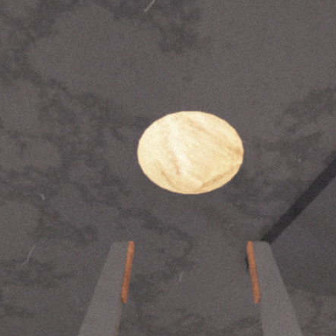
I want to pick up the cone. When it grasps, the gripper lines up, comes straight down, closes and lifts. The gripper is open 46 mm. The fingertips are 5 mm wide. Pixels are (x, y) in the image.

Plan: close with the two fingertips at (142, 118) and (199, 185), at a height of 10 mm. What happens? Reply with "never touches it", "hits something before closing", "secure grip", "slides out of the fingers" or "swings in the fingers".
hits something before closing
